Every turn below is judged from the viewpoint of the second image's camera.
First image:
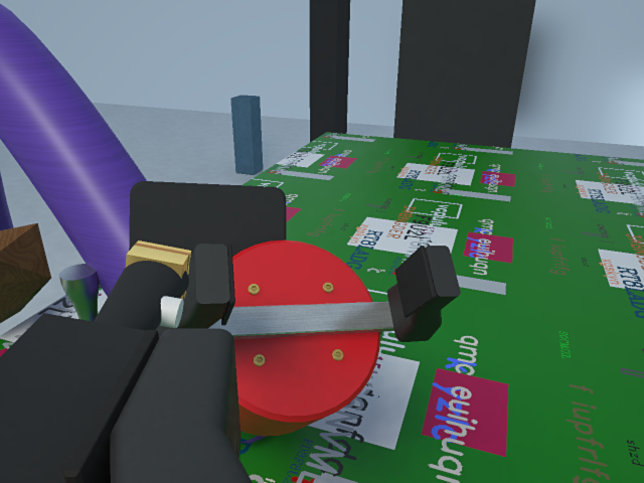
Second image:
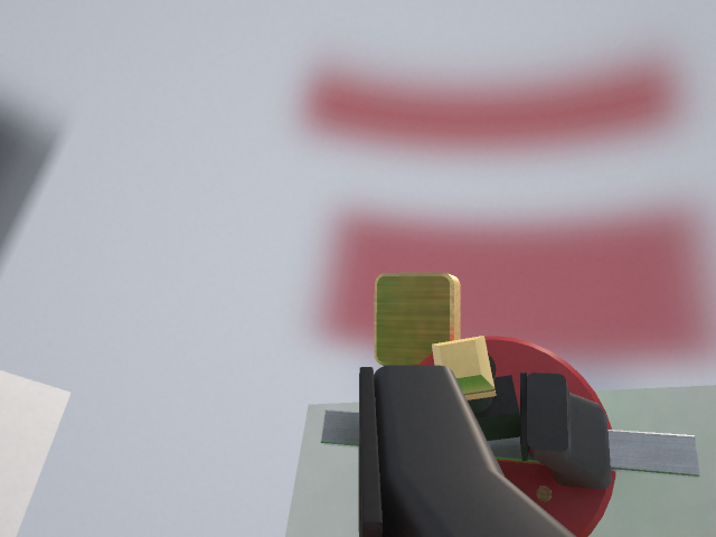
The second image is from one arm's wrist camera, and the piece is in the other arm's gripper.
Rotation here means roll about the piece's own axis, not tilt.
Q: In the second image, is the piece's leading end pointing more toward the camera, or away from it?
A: Toward
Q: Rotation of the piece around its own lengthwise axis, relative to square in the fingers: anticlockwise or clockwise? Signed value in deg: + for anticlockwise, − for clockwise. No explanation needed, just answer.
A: 11.8
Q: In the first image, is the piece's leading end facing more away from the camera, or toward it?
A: Away
